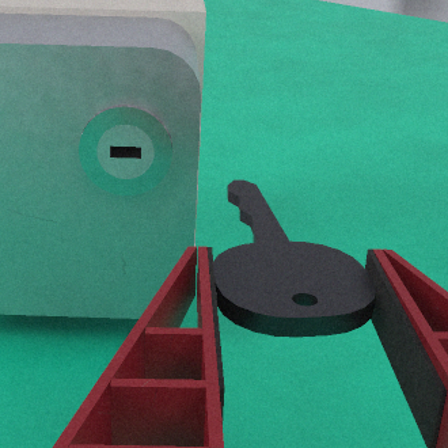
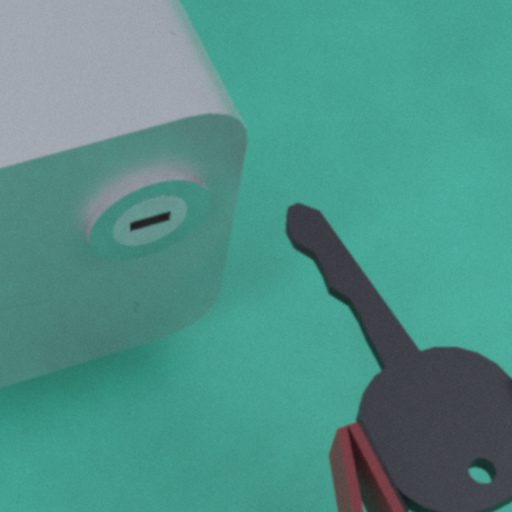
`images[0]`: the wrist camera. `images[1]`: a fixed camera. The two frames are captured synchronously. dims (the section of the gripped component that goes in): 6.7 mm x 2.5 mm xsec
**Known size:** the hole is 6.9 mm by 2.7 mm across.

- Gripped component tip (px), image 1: (238, 185)
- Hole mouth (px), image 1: (125, 152)
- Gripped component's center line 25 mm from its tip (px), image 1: (263, 232)
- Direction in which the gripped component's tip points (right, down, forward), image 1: [-0.10, -0.41, 0.91]
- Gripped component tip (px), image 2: (292, 208)
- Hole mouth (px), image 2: (150, 221)
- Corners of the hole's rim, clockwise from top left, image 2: (130, 222), (170, 210), (169, 220), (129, 231)
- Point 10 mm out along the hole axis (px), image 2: (173, 271)
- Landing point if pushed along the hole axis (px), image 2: (288, 201)
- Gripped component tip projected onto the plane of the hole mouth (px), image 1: (237, 182)
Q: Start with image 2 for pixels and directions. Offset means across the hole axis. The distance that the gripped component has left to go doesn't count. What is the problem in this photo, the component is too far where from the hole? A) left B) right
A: B
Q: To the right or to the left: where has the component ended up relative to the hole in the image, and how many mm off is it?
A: To the right, 21.6 mm
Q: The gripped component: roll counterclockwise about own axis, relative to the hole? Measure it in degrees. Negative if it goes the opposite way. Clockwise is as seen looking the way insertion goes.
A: 1
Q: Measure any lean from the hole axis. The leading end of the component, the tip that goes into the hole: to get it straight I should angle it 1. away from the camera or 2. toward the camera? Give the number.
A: 1
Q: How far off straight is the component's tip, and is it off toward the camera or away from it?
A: 2°, toward the camera
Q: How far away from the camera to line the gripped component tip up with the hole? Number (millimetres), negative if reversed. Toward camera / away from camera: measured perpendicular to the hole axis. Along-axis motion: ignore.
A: -14.4
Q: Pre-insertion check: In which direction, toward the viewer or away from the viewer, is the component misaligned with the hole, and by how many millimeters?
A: Away from the viewer, 14.4 mm
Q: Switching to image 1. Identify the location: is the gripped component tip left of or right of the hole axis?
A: Right
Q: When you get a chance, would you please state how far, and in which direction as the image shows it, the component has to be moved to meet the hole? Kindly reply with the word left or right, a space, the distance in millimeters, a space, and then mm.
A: left 24.9 mm
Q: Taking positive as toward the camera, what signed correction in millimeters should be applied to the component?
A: +7.4 mm
